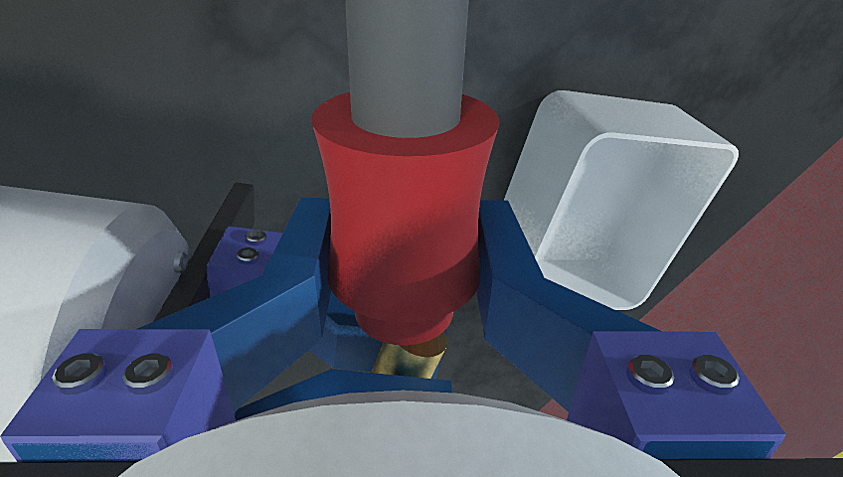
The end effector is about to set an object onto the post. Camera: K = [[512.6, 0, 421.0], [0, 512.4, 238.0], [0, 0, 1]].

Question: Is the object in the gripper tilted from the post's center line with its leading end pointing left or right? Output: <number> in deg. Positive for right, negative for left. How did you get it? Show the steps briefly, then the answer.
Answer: Leading end at [404, 310]
50 mm back along its center line: [406, 74]
If it were straight, that would be at [495, 89]
The difference has a component of 85.7 px left
At about 6.23 px/mm, that's 85.7 / 6.23 = 13.8 mm
Its rear end leans asin(13.8 / 50) = 16° that way, so its leading end points right
So: 16

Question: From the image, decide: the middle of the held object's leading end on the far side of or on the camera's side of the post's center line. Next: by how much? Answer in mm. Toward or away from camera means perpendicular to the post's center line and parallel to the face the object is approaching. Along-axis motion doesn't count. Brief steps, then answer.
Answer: Leading end at [404, 310], post at [419, 333]
Gap along the axis ≈ 3.1 mm
Pushed straight on, it lands at [399, 320]
Its miss has a component of 4.5 px away from the camera
Scale that way ≈ 3.12 px/mm
Offset = 4.5 / 3.12 = 1.4 mm
So: far side, 1.4 mm

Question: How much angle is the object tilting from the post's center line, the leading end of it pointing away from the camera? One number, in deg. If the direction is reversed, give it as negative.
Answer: 5
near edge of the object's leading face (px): [389, 344]
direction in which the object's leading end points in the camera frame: [-0.03, 0.82, 0.57]
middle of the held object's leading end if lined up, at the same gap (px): [423, 323]
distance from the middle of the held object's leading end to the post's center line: 5.2 mm
